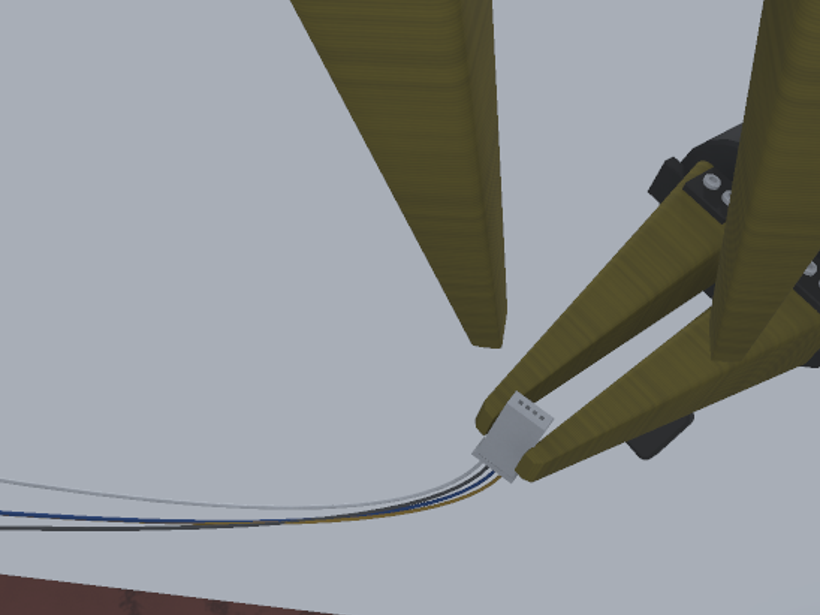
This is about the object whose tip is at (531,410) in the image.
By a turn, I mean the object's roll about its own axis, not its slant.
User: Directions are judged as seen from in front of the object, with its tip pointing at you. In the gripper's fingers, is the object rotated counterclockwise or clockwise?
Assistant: counterclockwise
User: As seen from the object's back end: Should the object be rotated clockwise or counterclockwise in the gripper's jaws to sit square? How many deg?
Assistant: counterclockwise, 15°
